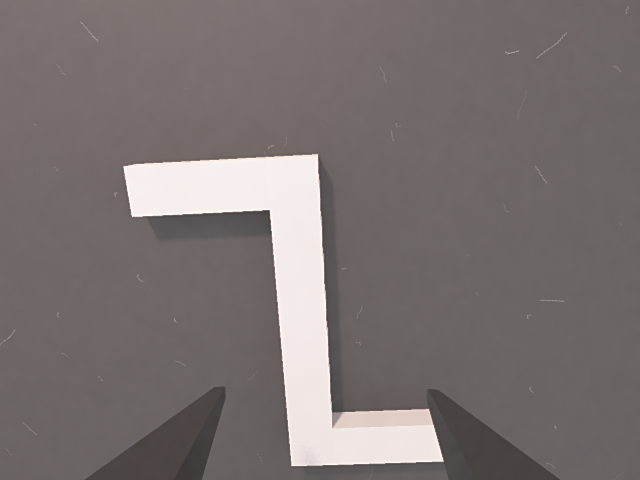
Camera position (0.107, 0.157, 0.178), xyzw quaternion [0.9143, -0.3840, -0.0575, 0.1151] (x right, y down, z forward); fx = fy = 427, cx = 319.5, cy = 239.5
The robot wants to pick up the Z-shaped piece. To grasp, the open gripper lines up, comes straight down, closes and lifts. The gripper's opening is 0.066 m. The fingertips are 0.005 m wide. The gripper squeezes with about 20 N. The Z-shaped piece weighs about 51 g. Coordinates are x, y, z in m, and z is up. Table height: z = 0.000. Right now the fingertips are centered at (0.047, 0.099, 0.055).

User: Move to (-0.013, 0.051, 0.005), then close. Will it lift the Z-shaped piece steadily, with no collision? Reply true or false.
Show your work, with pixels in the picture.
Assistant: Open fingertips: (242, 466) and (378, 468)
Their height above the table: 0.005 m
Way in: clear.
Between the pads: nothing. They close 0.004 m to the side of it.
Answer: false

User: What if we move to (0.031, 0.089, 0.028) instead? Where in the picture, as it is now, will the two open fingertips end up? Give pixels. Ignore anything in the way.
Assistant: (233, 389) and (397, 391)

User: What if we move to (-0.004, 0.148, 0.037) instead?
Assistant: (48, 365) and (224, 367)
